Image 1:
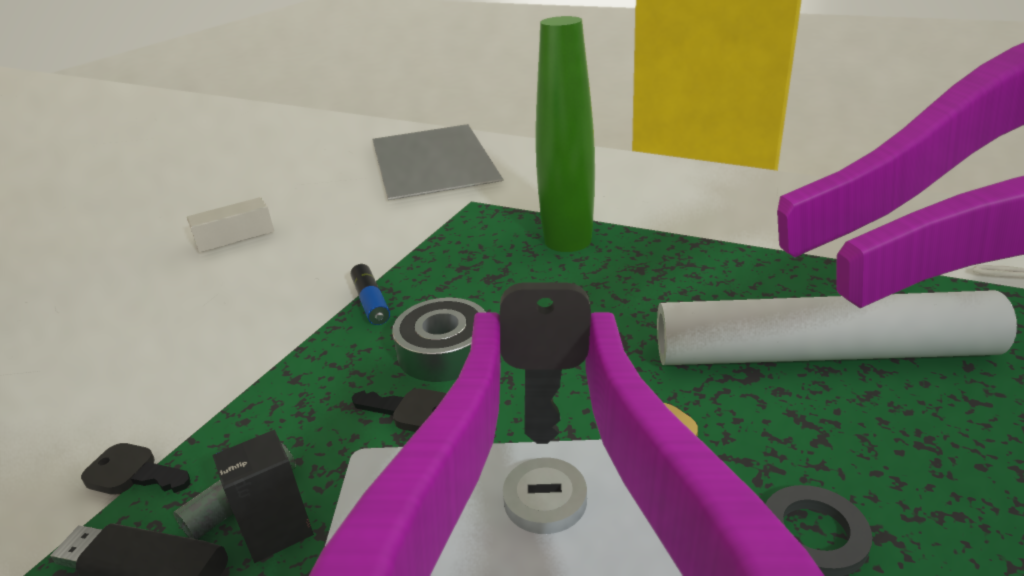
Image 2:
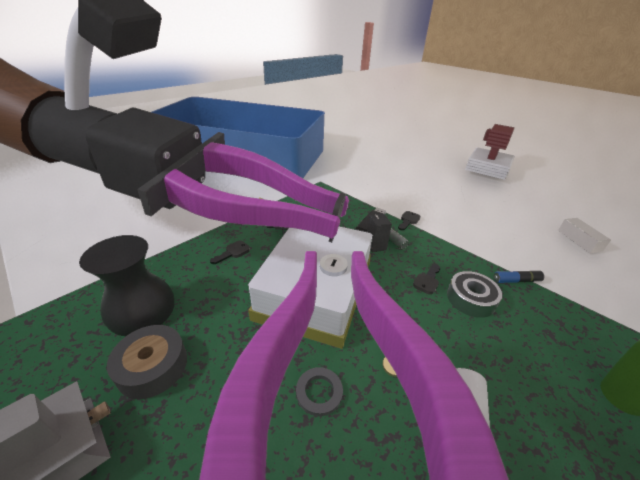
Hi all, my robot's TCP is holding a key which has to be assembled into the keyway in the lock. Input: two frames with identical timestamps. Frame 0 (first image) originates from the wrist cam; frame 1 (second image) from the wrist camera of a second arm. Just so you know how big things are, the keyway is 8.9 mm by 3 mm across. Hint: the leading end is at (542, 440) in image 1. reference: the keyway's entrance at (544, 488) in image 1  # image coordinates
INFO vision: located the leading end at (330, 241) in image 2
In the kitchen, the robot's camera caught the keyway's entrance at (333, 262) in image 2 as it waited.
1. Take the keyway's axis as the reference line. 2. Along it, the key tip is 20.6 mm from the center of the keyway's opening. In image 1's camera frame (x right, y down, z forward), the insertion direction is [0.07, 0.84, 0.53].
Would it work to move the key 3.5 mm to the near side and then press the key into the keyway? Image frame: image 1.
Not yet. That move goes the wrong way. Tilt the key's back end 4° left and 8° to the near side, pivoting on its leading end. Move the key 3.5 mm to the far side. Then guide it straight in.
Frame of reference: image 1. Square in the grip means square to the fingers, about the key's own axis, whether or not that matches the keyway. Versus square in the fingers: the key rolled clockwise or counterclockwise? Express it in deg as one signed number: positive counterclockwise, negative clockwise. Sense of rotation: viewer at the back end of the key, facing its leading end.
0
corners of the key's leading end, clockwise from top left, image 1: (536, 437), (547, 437), (547, 444), (536, 444)
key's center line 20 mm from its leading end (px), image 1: (543, 369)
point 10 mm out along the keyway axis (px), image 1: (542, 461)
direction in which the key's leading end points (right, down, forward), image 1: [0.00, 0.91, 0.41]
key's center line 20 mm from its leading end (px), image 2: (335, 221)
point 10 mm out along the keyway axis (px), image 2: (334, 253)
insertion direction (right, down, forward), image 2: [-0.03, 0.80, 0.61]
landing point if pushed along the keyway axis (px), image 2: (329, 262)
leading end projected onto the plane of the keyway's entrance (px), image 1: (545, 499)
